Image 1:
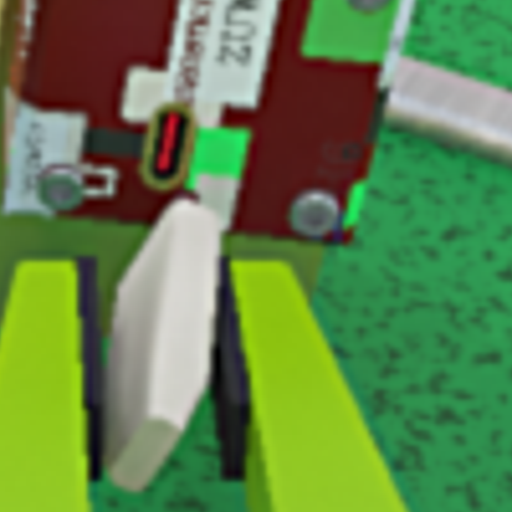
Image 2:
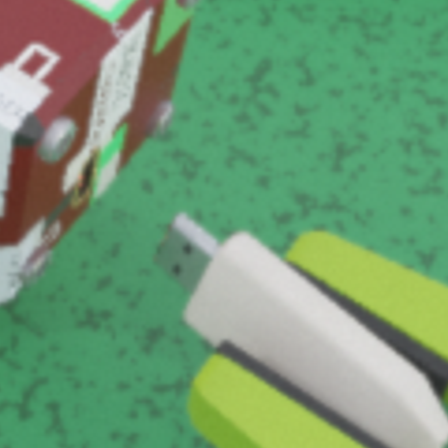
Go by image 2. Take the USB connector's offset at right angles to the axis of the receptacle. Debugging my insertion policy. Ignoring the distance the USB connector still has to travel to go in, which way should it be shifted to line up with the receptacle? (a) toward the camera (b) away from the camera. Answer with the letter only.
a
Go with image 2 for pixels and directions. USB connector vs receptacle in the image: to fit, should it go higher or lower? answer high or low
high
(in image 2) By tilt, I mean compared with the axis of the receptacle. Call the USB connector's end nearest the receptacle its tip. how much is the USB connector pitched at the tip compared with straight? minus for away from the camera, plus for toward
-4.1°
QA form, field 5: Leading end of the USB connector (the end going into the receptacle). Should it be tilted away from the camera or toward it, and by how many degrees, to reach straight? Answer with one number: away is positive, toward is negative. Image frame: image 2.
-4.1°
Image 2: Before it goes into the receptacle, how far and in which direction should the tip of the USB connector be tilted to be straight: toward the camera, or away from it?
4.1° toward the camera
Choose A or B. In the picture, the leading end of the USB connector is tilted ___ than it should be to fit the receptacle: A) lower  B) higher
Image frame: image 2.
B
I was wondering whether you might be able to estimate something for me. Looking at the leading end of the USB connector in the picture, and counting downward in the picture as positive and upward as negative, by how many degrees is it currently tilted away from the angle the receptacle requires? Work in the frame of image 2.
-6.6°
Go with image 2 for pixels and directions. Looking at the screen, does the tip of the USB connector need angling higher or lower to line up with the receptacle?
Lower
